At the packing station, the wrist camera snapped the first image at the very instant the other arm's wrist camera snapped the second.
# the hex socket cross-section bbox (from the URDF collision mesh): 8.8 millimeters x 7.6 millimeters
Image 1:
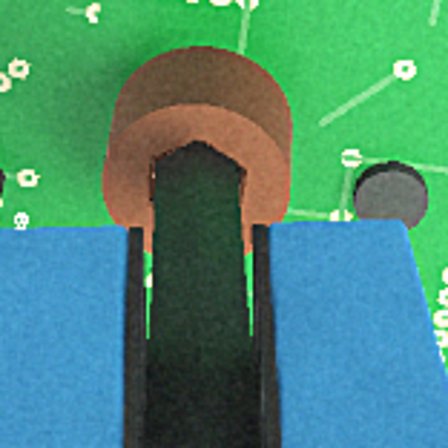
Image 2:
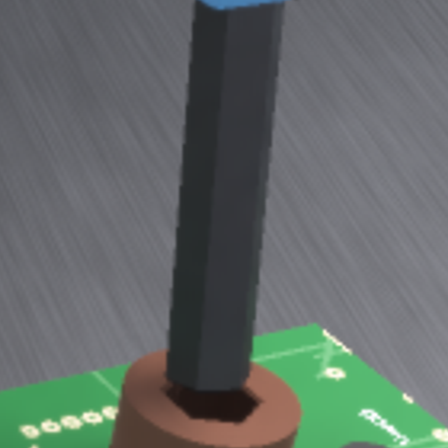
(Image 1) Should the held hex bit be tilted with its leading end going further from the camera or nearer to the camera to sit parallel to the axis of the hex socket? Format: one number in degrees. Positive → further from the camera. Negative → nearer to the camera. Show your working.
If it were straight, the held hex bit would be seen about 32° from end-on
It's seen about 18° from end-on
Its back end leans 32 - 18 = 14° nearer to the camera, so its leading end points further from the camera
Answer: -14

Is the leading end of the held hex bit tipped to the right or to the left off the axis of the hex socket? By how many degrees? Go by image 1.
2 degrees left

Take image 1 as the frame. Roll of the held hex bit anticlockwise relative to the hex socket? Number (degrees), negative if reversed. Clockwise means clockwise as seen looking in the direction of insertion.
+8

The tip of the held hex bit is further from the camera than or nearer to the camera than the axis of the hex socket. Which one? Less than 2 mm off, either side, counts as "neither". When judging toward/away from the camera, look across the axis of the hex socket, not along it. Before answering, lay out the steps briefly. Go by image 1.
Image 1: leading end at (196, 182), hex socket at (195, 186)
Image 2: leading end at (207, 381), hex socket at (212, 395)
Let g be the gap along the axis, d the offset away from image 1's camera, and s the offset to the right in image 1
s ≈ 0.0 mm
In image 1 it looks -0.4 mm out along the axis: 0.53 g + 0.85 d = -0.4
In image 2 it looks 1.2 mm out along the axis: 0.85 g - 0.38 d + 0.37 s = 1.2
Solving: g = 0.9 mm, d = -1.1 mm
Answer: neither
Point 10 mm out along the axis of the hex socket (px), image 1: (189, 251)
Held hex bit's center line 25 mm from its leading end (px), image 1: (198, 288)
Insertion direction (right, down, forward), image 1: [0.06, -0.52, 0.86]
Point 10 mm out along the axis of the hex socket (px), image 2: (234, 302)
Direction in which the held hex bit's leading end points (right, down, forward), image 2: [0.00, 0.94, 0.34]
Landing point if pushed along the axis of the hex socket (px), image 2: (205, 389)
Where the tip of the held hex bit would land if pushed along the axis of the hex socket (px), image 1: (197, 176)
